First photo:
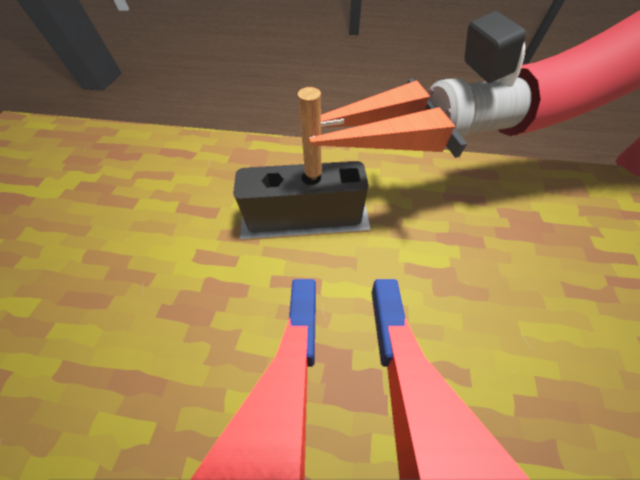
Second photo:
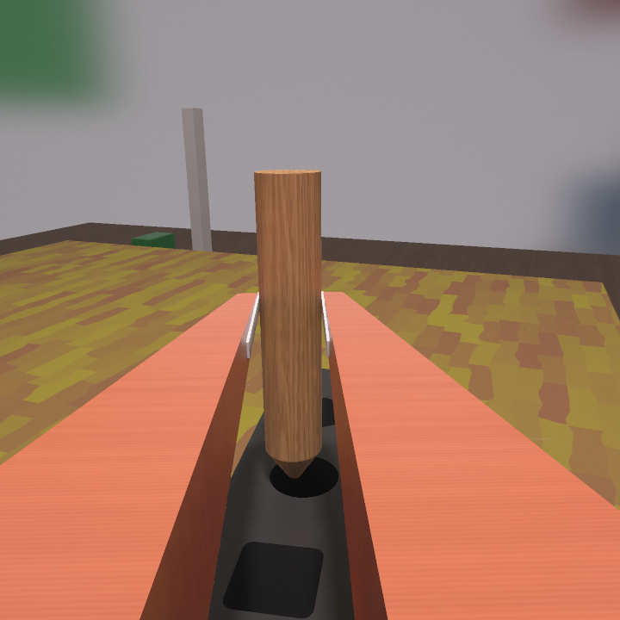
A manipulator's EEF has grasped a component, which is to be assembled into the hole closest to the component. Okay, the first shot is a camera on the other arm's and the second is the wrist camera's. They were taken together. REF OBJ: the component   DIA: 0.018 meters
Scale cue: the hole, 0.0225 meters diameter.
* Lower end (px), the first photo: (313, 178)
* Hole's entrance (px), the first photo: (311, 177)
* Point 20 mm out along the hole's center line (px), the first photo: (310, 163)
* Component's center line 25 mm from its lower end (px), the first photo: (312, 160)
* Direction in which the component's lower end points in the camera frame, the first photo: [0.01, 0.54, 0.84]
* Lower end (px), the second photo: (294, 474)
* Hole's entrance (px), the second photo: (304, 475)
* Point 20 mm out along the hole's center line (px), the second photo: (303, 421)
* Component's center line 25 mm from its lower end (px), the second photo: (292, 405)
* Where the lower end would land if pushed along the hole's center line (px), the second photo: (294, 478)
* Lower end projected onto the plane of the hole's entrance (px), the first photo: (313, 179)

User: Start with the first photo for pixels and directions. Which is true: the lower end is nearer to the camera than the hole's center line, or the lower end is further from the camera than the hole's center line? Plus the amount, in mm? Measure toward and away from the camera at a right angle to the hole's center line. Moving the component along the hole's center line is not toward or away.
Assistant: 2.8 mm nearer

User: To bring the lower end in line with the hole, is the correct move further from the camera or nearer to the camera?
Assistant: Further

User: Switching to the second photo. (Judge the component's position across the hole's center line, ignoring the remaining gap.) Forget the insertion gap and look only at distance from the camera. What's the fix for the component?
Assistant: Move it away from the camera.

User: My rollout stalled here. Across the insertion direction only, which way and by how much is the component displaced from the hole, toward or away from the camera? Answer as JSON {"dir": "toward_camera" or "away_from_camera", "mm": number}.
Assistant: {"dir": "toward_camera", "mm": 1.6}
